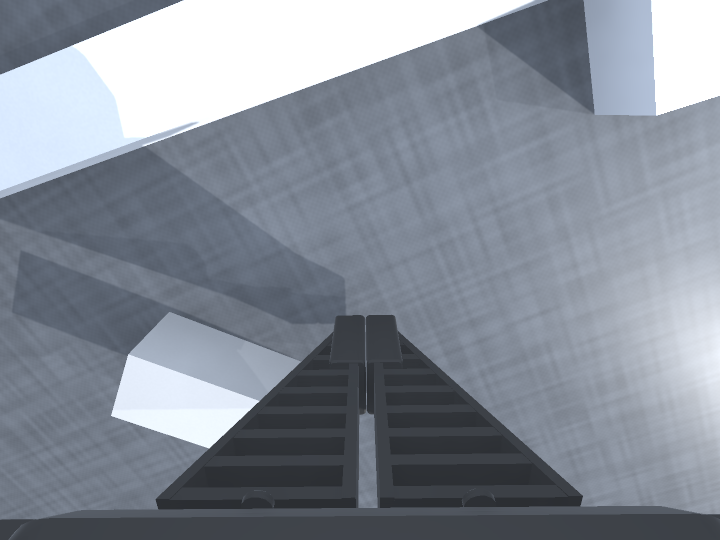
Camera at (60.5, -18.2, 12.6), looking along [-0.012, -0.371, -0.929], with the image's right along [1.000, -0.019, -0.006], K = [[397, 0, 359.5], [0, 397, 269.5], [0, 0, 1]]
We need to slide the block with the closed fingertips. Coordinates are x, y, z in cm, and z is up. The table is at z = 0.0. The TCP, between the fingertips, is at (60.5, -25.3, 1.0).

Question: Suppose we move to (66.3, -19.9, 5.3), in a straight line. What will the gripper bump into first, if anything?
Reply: Nothing

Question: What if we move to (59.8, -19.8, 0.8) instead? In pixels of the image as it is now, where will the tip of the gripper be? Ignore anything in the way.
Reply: (339, 171)
